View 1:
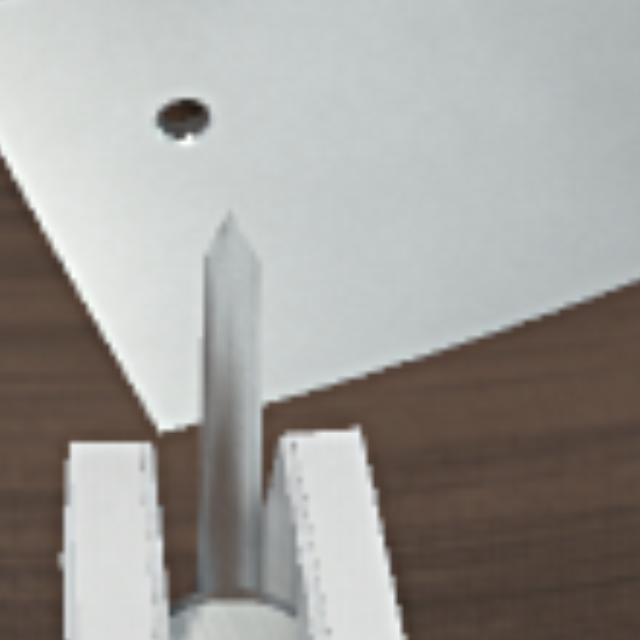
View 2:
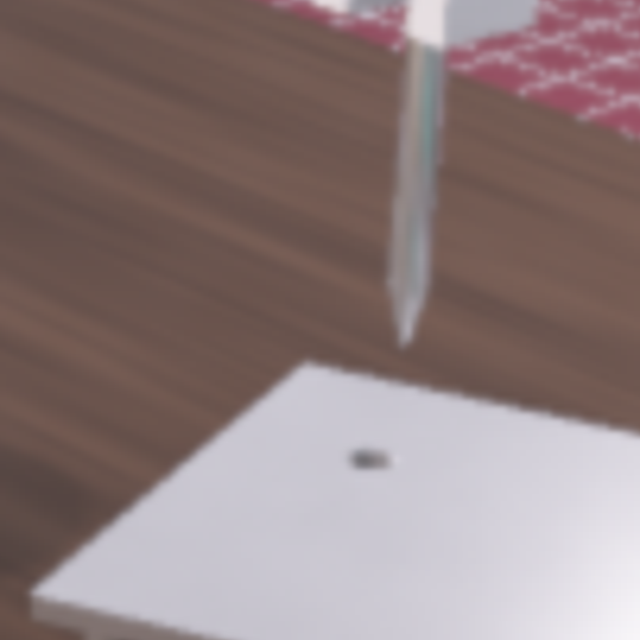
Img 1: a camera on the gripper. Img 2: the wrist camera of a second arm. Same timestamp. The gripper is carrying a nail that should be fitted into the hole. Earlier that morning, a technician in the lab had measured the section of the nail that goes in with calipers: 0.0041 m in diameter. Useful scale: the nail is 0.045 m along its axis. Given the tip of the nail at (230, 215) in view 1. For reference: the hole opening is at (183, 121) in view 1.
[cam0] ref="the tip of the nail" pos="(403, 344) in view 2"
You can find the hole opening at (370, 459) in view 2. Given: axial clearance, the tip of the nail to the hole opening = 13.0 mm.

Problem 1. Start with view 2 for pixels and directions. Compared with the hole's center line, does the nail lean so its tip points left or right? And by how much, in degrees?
0.9 deg left
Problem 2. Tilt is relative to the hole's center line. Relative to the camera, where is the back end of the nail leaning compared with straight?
Away from the camera
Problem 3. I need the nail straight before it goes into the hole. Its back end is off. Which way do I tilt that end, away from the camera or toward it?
Toward the camera.
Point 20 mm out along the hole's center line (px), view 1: (208, 292)
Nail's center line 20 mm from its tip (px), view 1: (231, 380)
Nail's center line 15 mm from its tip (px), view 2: (415, 195)
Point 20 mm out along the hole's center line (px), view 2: (381, 274)
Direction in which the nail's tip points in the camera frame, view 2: [-0.09, 0.98, 0.16]
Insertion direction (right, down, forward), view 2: [-0.09, 0.93, 0.35]
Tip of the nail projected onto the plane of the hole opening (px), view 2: (396, 462)
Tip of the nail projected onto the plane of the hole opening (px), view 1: (212, 109)
